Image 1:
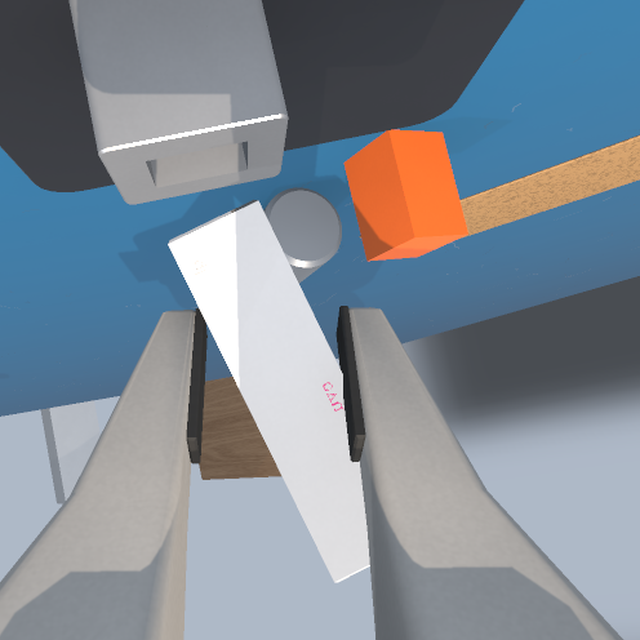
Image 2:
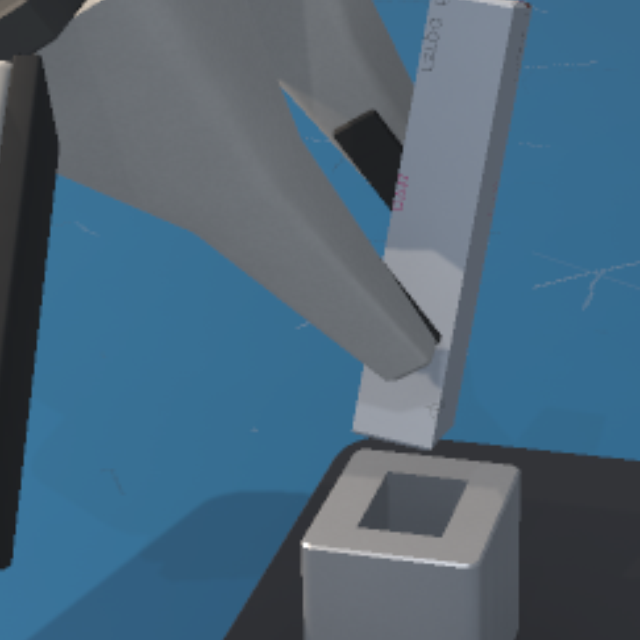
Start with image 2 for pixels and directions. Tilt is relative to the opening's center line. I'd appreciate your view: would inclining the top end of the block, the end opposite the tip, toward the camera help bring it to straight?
Yes

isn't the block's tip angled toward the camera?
yes

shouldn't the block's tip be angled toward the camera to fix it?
no

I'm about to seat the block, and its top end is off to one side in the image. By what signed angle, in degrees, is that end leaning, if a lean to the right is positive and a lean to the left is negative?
10.9°

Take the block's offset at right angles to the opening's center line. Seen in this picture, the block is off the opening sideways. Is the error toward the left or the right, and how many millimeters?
Toward the left, 1 mm
